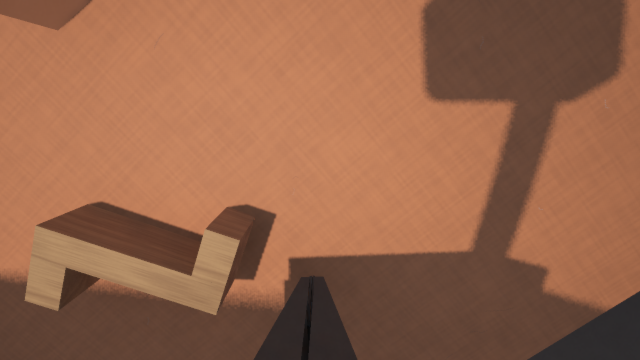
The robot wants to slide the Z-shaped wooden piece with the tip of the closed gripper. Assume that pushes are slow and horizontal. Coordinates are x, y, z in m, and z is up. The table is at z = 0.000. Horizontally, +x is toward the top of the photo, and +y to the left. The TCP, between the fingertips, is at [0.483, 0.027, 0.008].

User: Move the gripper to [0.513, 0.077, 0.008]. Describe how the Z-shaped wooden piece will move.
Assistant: It slides, and turns counterclockwise by about 20° (seen from above).
